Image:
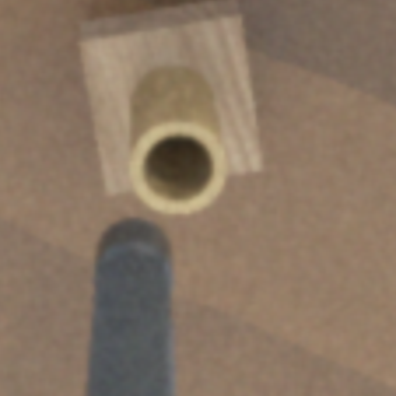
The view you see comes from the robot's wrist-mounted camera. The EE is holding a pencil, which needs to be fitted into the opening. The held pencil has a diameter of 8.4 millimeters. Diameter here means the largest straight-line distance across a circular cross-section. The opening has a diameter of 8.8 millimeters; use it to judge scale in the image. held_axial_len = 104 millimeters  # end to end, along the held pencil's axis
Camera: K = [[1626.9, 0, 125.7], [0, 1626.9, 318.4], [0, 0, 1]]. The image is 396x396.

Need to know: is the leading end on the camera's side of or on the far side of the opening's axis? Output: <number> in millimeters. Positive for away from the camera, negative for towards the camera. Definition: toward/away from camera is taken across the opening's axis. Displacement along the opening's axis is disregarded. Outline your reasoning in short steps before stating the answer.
Leading end at (134, 251), opening at (178, 168)
Gap along the axis ≈ 23.9 mm
Pushed straight in, it lands at (133, 181)
Its miss has a component of 10.7 px away from the camera
Scale that way ≈ 7.73 px/mm
Offset = 10.7 / 7.73 = 1.4 mm
Answer: +1.4
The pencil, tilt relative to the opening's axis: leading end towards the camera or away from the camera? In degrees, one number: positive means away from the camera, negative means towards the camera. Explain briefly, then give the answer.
If it were straight, the pencil would be seen about 21° from end-on
It's seen about 19° from end-on
Its rear end leans 21 - 19 = 2° towards the camera, so its leading end points away from the camera
Answer: +2
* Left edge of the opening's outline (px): (142, 170)
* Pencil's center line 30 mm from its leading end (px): (132, 357)
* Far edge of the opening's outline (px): (179, 202)
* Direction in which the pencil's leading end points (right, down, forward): [0.01, -0.37, 0.93]
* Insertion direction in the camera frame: [0.00, -0.40, 0.92]
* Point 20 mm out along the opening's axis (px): (183, 224)
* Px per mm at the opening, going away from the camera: 7.8
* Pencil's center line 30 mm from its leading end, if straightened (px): (135, 367)
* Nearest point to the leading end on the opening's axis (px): (184, 236)
